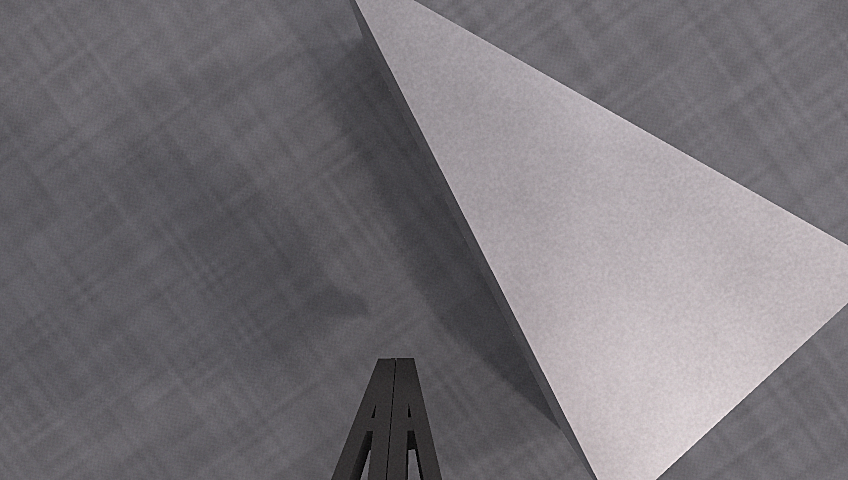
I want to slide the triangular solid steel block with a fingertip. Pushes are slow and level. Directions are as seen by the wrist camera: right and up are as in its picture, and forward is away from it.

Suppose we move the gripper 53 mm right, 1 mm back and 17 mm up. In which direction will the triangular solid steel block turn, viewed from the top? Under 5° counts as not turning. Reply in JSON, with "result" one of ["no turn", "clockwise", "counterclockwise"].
{"result": "counterclockwise"}

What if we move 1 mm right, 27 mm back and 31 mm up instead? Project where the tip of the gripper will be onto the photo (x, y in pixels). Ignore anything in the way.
(393, 235)

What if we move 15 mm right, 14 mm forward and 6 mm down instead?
(454, 374)
